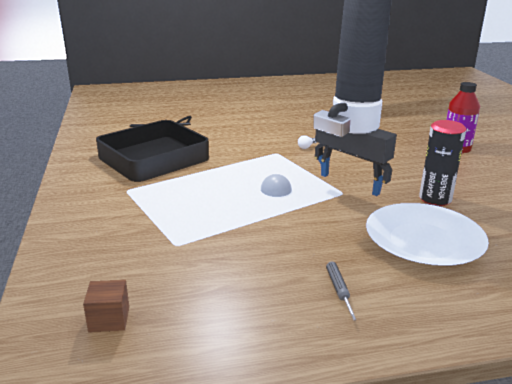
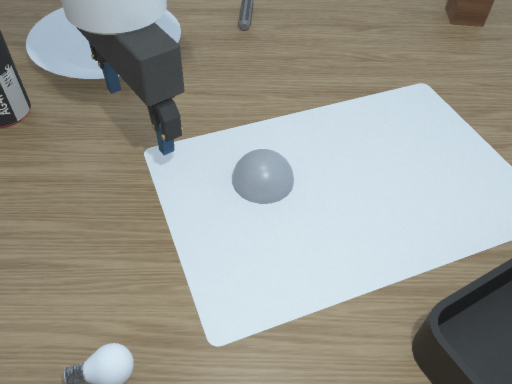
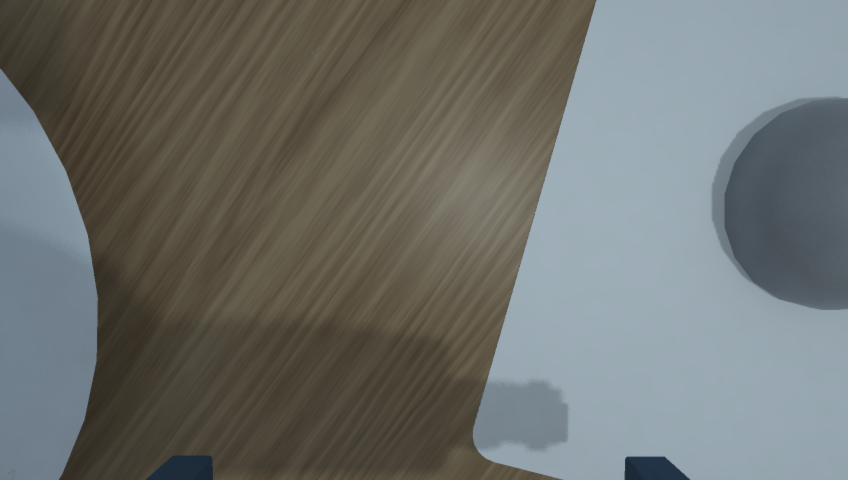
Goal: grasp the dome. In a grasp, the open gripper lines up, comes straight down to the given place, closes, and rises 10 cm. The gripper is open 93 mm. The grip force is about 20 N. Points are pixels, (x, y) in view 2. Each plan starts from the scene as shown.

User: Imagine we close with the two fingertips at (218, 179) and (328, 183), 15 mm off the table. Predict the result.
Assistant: It slips out of the fingers as they lift.

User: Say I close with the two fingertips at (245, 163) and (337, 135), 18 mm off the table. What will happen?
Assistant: A finger hits the dome on the way in.
